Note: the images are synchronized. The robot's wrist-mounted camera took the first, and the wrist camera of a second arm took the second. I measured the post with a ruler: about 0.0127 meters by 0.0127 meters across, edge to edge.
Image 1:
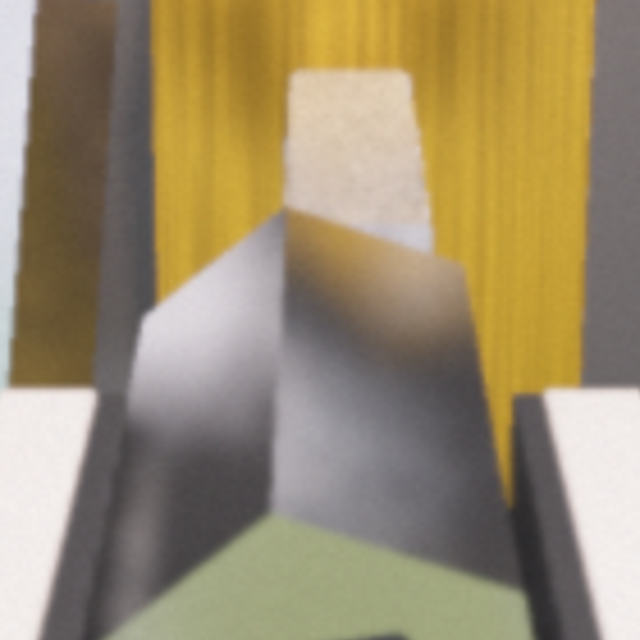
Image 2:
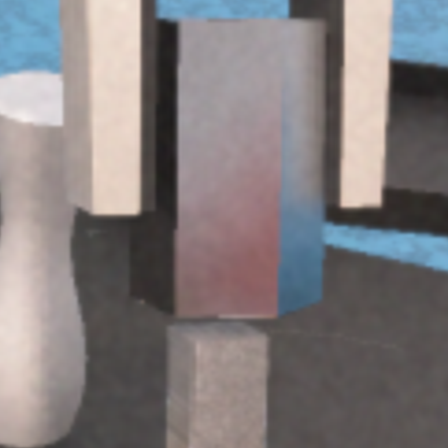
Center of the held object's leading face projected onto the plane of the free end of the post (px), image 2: (224, 323)
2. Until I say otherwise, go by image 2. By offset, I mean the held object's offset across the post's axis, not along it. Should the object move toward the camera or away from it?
toward
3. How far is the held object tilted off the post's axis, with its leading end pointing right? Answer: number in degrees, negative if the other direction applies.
0
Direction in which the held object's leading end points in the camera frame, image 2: [0.00, 0.99, 0.15]
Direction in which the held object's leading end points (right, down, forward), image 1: [0.00, -0.23, 0.97]
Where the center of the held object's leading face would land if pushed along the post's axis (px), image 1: (320, 352)
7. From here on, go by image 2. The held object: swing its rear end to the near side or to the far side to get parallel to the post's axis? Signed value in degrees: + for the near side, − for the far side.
0
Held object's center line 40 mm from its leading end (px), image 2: (229, 50)
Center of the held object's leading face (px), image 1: (320, 373)
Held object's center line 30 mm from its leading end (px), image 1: (320, 590)
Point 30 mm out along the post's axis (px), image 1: (365, 486)
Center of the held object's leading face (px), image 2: (225, 300)
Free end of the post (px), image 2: (218, 331)
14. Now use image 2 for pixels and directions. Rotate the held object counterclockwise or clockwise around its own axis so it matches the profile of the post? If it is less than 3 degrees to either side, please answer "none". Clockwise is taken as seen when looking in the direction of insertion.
Clockwise
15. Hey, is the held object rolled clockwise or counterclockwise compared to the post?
Counterclockwise
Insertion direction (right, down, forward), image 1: [0.00, -0.23, 0.97]
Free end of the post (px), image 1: (356, 293)
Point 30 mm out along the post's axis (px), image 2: (222, 140)
